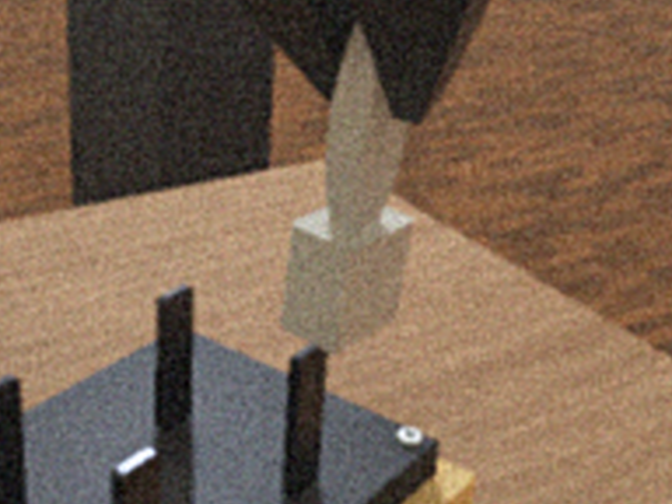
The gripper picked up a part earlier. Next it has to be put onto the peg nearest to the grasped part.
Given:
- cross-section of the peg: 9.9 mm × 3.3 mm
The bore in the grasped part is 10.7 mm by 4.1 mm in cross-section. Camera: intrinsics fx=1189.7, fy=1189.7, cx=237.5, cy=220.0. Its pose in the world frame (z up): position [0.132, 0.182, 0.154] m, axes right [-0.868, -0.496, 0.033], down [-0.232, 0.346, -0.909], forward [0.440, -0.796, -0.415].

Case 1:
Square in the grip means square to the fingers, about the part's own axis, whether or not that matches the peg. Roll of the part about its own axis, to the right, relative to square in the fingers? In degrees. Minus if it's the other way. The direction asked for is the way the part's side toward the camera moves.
-3
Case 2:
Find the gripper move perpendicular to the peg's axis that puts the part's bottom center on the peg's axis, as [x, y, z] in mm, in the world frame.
[8.4, -4.9, 0.0]
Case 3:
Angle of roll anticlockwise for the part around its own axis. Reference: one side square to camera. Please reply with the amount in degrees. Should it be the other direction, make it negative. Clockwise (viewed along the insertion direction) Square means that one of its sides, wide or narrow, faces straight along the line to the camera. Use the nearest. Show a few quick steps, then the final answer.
Across its bottom, its midline runs from [310, 308] to [367, 338]
Square to the camera, that would run from [302, 317] to [374, 328]
So it's rolled about 33° clockwise
Answer: -33
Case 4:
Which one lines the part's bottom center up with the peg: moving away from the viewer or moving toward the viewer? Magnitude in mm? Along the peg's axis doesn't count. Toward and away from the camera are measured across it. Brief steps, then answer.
Bottom at [338, 323], peg at [309, 348]
Gap along the axis ≈ 11.0 mm
Pushed straight on, it lands at [335, 369]
Its miss has a component of 19.7 px toward the viewer
Scale that way ≈ 2.48 px/mm
Offset = 19.7 / 2.48 = 7.9 mm
Answer: Away, 7.9 mm
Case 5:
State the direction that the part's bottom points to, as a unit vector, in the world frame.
[0.07, -0.01, -1.00]
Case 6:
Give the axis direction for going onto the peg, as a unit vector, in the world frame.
[0.00, 0.00, -1.00]
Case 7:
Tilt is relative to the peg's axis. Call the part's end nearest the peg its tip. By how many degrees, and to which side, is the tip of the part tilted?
4° to the left
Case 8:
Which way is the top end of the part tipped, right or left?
It's tipped right.
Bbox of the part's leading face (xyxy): [277, 291, 398, 357]
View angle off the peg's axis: 60°
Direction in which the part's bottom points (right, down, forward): [-0.09, 0.89, 0.45]
